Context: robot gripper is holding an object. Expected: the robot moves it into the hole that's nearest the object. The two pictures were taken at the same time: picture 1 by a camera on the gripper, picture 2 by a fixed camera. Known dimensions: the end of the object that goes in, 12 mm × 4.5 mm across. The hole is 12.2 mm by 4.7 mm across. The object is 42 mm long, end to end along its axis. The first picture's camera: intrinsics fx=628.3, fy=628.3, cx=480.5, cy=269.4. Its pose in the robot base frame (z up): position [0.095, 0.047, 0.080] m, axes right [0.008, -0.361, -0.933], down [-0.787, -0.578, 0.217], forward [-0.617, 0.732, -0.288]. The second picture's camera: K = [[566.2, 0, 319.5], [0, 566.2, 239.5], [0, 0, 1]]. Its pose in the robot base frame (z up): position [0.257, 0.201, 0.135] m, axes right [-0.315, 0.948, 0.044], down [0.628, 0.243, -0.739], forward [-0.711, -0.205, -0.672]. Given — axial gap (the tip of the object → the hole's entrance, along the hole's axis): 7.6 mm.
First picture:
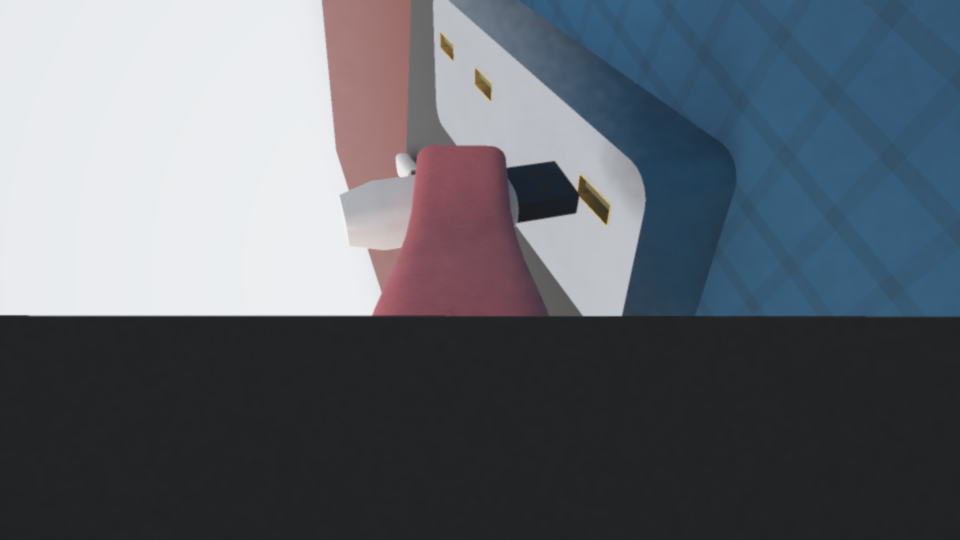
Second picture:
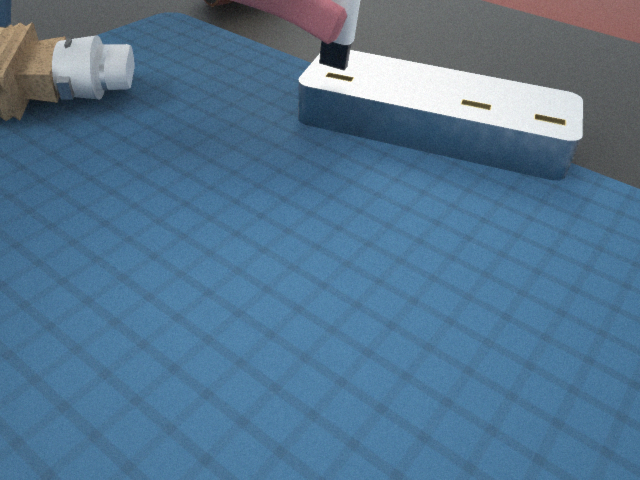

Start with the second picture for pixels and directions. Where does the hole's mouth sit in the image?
(339, 77)

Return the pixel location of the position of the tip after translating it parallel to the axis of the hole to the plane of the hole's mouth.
(332, 81)

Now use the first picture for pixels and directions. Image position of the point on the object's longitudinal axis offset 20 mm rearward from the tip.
(464, 201)

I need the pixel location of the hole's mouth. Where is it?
(593, 199)

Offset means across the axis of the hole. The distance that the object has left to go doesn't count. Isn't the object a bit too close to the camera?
Yes

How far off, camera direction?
5 mm too close to the camera.

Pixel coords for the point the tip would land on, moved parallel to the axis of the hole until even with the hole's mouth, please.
(601, 179)

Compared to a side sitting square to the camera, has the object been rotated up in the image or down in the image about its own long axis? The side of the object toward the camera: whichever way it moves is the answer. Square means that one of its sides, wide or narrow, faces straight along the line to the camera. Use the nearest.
down

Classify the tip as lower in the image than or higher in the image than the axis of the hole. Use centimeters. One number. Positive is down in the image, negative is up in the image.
-0.4

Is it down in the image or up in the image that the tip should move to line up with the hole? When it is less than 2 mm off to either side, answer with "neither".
down

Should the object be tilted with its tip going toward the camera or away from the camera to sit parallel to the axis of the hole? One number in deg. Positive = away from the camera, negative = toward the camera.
3

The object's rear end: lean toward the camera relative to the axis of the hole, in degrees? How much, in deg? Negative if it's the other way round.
-3

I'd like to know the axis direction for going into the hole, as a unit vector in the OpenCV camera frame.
[0.93, -0.22, 0.29]

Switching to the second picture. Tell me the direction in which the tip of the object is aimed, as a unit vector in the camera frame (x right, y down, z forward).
[-0.11, 0.72, 0.69]

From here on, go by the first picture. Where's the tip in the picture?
(566, 186)

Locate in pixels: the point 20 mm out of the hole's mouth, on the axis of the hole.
(501, 218)

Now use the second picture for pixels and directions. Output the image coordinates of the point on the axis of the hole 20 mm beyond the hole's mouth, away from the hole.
(342, 33)

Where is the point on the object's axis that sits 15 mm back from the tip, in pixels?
(337, 31)

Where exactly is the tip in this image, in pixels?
(333, 65)
